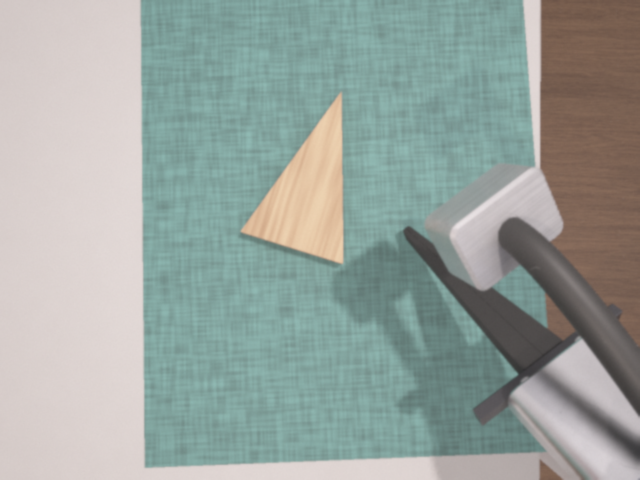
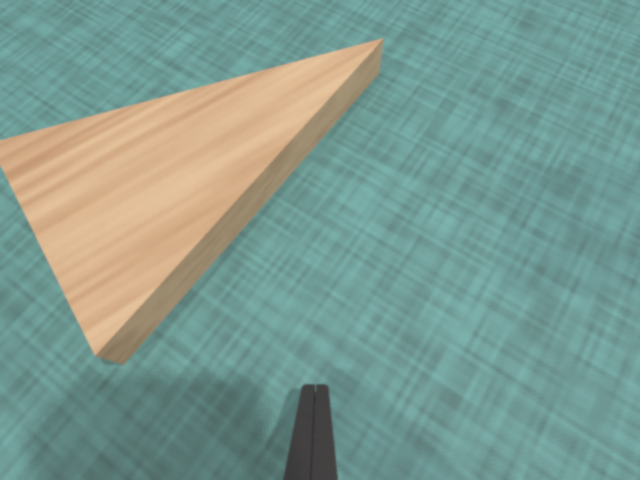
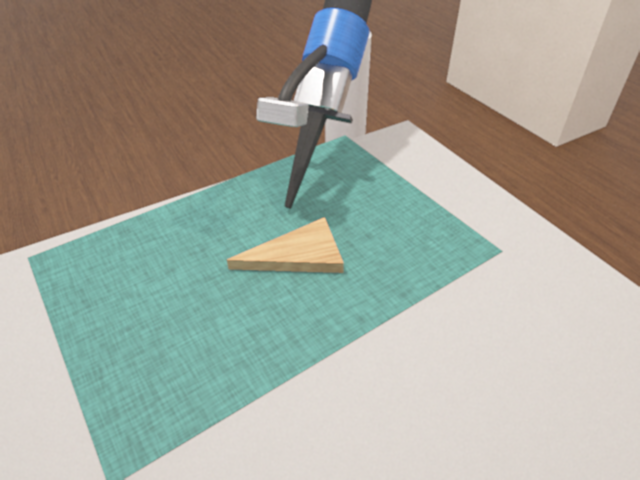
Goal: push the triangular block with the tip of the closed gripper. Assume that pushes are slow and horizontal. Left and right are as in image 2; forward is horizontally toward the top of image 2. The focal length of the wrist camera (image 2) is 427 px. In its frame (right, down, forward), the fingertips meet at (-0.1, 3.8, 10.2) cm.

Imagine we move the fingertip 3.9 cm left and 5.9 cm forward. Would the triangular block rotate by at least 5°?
No

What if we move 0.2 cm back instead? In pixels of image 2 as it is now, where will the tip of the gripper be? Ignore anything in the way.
(314, 404)

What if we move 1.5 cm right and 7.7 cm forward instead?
(366, 134)

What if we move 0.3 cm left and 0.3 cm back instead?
(304, 410)
